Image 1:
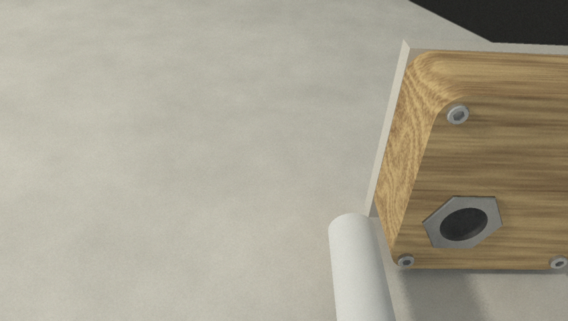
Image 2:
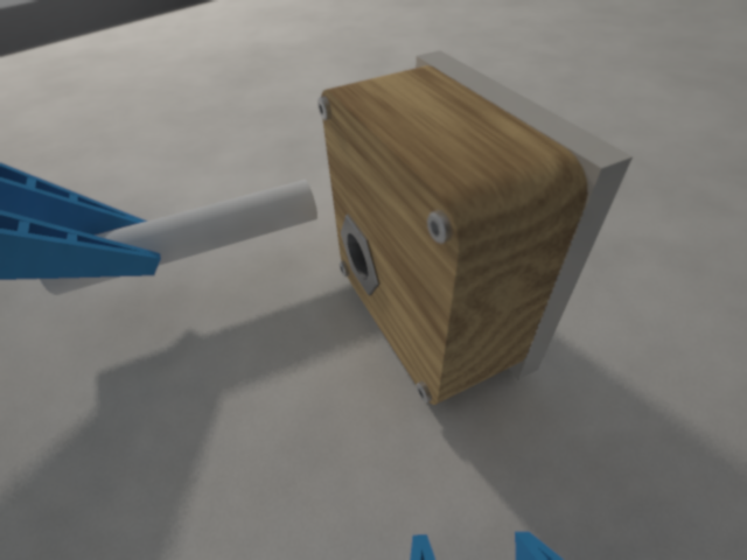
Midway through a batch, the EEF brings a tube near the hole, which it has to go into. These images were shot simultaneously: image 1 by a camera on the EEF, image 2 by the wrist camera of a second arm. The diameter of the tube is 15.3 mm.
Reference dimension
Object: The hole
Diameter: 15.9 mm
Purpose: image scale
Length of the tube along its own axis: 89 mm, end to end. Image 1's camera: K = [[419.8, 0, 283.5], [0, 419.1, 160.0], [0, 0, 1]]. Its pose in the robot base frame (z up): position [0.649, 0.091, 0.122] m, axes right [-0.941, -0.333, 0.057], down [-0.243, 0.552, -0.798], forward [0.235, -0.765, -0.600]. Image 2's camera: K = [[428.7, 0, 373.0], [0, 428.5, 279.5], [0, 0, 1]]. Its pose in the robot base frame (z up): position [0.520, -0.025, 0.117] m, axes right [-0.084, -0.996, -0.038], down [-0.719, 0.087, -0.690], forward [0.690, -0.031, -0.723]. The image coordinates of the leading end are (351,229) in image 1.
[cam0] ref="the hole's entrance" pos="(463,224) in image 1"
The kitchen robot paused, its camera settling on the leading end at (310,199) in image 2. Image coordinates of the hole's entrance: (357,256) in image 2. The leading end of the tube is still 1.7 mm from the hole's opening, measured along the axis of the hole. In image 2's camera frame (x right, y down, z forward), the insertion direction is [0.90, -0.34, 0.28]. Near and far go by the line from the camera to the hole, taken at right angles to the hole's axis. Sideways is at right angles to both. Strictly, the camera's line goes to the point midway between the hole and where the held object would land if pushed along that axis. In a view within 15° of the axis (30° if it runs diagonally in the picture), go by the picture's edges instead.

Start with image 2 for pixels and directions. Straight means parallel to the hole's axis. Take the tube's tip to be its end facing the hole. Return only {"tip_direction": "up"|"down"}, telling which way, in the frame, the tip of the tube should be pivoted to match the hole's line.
{"tip_direction": "up"}
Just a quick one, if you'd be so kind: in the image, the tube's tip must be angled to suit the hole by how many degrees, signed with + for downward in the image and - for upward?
-2°
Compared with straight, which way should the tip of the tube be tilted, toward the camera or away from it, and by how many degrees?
Away from the camera, 2°
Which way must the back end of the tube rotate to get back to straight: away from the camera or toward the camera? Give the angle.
Toward the camera, 2°
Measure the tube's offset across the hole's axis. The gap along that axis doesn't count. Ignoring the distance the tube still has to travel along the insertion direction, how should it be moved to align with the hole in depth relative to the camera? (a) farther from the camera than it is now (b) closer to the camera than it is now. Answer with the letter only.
b
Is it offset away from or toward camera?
Away
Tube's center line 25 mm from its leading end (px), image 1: (361,295)
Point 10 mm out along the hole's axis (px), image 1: (475,247)
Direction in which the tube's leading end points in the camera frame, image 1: [0.01, -0.60, 0.80]
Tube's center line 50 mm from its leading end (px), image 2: (173,238)
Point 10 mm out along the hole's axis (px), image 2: (328,267)
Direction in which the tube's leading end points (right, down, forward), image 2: [0.91, -0.31, 0.25]
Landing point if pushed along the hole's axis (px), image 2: (314,198)
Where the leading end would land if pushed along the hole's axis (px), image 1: (350,226)
